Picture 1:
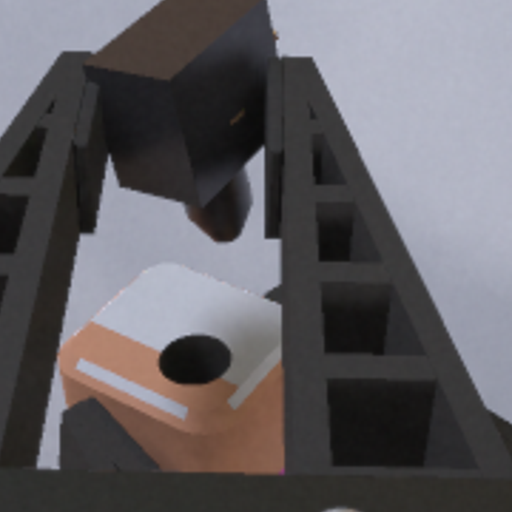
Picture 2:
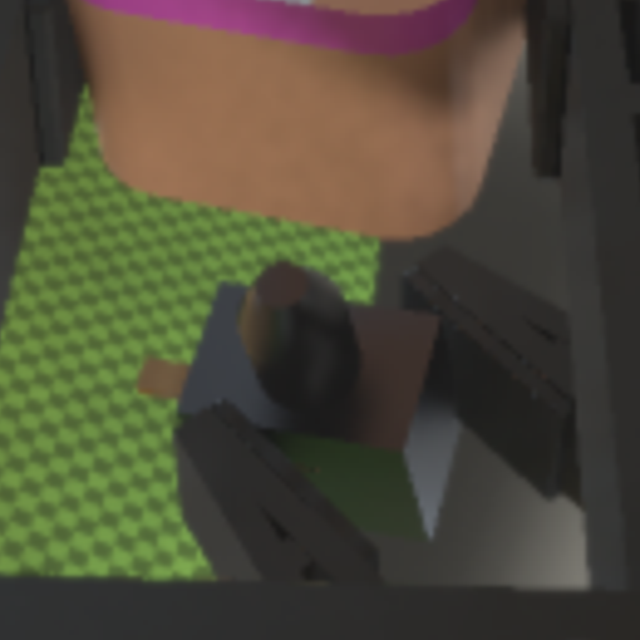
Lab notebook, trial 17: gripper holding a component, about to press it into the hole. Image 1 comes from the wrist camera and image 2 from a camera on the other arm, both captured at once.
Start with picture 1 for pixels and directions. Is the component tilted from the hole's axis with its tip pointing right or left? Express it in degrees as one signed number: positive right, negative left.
7
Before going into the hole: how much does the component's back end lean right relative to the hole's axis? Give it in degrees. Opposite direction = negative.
-7
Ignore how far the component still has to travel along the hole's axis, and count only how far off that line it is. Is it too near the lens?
No
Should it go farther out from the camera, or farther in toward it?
Farther in toward the camera, 4.9 mm.
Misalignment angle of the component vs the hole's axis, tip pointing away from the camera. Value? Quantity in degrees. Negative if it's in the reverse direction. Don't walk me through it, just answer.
-1
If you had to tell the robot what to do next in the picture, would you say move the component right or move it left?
I'd say move it left.
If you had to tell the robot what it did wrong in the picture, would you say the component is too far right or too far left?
I'd say it's too far right.
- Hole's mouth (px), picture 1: (194, 359)
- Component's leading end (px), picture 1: (226, 233)
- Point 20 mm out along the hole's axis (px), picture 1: (184, 262)
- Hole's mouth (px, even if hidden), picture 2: (359, 132)
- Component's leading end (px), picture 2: (281, 284)
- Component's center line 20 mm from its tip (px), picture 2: (317, 387)
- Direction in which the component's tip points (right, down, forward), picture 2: [-0.14, -0.60, -0.79]
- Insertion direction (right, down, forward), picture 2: [-0.05, -0.67, -0.74]
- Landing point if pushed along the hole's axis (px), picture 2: (260, 135)
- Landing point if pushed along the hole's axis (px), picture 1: (234, 334)
